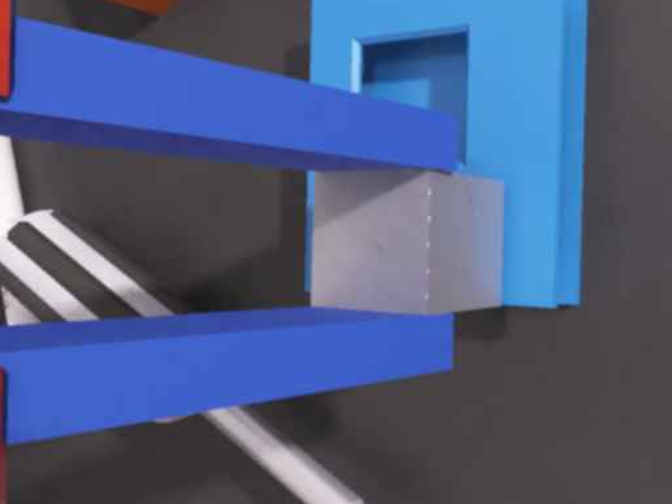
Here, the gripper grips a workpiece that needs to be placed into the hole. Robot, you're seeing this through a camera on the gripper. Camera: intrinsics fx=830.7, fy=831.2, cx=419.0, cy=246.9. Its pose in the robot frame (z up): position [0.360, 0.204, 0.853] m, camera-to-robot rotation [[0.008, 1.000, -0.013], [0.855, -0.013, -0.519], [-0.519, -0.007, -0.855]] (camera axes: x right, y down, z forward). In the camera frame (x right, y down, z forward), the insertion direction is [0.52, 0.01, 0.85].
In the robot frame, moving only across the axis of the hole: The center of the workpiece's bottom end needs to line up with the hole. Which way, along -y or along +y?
-y
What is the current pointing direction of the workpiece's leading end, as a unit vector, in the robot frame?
[0.00, 0.00, -1.00]
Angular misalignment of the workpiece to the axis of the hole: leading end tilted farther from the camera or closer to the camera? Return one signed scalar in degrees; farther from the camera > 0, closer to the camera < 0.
0
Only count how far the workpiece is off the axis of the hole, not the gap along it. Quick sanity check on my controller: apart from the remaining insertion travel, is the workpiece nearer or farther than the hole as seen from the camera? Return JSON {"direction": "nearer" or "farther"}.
{"direction": "nearer"}
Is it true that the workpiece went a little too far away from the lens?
No
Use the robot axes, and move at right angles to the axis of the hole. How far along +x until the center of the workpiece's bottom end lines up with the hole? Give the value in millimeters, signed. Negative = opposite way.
-26.1
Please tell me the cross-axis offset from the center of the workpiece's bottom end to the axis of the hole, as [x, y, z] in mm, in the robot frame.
[-26.1, -9.6, 0.0]
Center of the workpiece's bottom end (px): [448, 242]
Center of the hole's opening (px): [407, 100]
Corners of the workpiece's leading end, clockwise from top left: [399, 183], [504, 181], [501, 306], [396, 298]
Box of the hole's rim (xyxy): [353, 30, 464, 165]
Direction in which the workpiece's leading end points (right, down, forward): [0.52, 0.01, 0.86]
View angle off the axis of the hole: 34 degrees
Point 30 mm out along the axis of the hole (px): [302, 69]
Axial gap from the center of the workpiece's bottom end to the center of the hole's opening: 2.2 mm
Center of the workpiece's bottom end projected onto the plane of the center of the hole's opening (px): [454, 242]
